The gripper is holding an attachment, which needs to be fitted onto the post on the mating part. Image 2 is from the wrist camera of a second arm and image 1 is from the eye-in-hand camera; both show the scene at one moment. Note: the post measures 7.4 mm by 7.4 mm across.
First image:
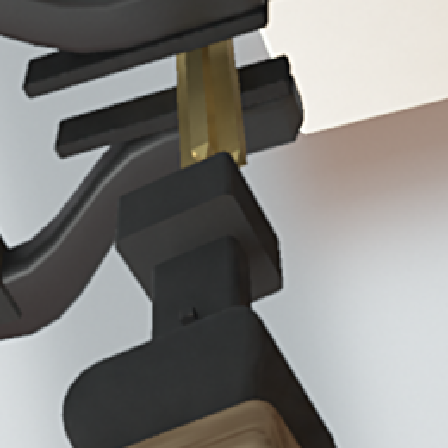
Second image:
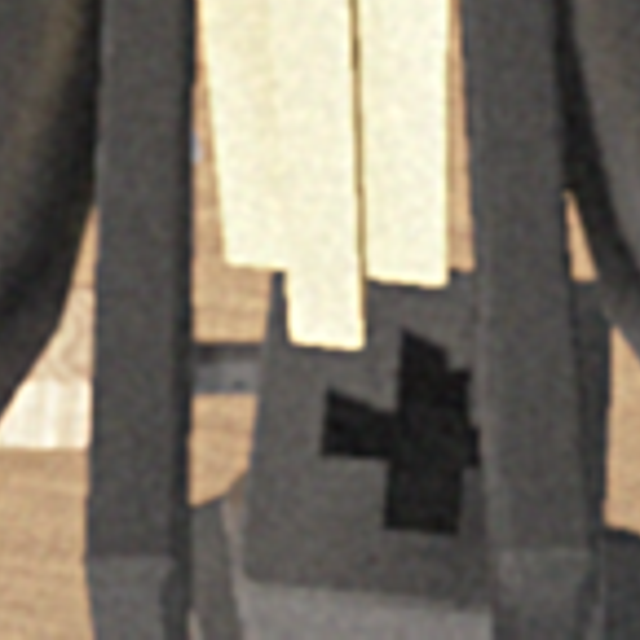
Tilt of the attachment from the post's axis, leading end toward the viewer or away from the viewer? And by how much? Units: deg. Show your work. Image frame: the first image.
Leading end at (199, 220)
30 mm back along its center line: (203, 412)
If it were straight, that would be at (213, 417)
The difference has a component of 6.1 px toward the viewer
At about 7.97 px/mm, that's 6.1 / 7.97 = 0.8 mm
Its rear end leans asin(0.8 / 30) = 2° that way, so its leading end points away from the viewer
=> away, 2 deg
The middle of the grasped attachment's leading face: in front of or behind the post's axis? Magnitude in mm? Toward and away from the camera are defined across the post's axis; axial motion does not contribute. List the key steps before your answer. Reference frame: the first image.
The first image: leading end at (199, 220), post at (215, 176)
The second image: leading end at (428, 428), post at (339, 256)
Let g be the gap along the axis, d the offset away from the first image's camera, and s the offset to the right in the first image
s ≈ -2.1 mm
In the first image it looks 4.4 mm out along the axis: 0.56 g + 0.83 d + 0.01 s = 4.4
In the second image it looks 3.0 mm across the axis (right is positive): -0.97 d - 0.26 s = 3.0
Solving: g = 11.6 mm, d = -2.5 mm
=> in front, 2.5 mm
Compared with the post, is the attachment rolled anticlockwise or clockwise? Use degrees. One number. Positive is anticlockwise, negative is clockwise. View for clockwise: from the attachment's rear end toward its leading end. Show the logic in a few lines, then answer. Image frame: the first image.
Across its leading end, its midline runs from (144, 244) to (256, 196)
Matched to the post, that would run from (145, 244) to (255, 195)
So it's rolled about 1° clockwise
=> -1
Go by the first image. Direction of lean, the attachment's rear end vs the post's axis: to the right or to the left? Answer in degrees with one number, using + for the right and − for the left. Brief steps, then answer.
Leading end at (199, 220)
30 mm back along its center line: (203, 412)
If it were straight, that would be at (213, 417)
The difference has a component of 8.8 px to the left
At about 11.15 px/mm, that's 8.8 / 11.15 = 0.8 mm
Its rear end leans asin(0.8 / 30) = 2° that way, so its leading end points to the right
=> -2
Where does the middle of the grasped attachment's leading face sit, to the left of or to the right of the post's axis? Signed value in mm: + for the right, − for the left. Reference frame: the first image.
-2.1
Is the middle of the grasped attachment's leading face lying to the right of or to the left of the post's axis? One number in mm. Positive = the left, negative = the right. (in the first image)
+2.1
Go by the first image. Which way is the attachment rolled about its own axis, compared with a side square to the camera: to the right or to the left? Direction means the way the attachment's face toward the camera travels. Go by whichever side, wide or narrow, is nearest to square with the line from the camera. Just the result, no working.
left
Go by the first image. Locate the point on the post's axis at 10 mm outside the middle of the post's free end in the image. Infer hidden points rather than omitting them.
(219, 228)
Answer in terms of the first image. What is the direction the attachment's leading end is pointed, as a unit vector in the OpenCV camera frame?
[-0.03, -0.70, 0.71]
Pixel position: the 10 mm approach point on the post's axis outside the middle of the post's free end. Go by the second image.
(344, 376)
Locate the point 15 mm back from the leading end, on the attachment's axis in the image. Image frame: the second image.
(440, 584)
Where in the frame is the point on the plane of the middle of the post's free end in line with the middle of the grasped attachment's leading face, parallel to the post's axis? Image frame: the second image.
(429, 289)
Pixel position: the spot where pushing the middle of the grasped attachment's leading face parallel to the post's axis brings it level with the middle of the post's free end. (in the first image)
(195, 158)
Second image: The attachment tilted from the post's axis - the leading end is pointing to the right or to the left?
left
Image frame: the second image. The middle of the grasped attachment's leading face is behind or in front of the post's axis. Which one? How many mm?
in front, 1.3 mm
